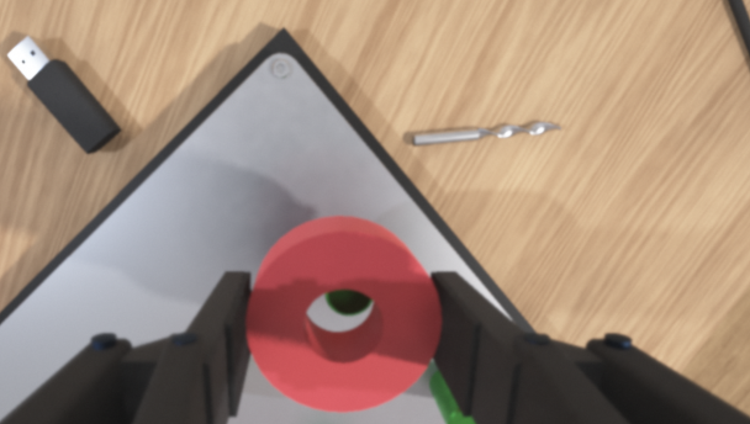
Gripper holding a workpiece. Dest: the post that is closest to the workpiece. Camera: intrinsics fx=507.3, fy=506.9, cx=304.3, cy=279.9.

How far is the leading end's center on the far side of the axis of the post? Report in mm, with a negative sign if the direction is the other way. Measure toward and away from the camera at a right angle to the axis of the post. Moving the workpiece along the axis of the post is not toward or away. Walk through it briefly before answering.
Leading end at (338, 299), post at (350, 294)
Gap along the axis ≈ 7.8 mm
Pushed straight on, it lands at (337, 291)
Its miss has a component of 5.5 px closer to the camera
Scale that way ≈ 2.91 px/mm
Offset = 5.5 / 2.91 = 1.9 mm
Final answer: -1.9
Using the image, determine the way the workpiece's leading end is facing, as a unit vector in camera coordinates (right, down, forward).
[0.00, -0.30, 0.95]
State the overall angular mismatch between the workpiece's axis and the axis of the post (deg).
0 degrees
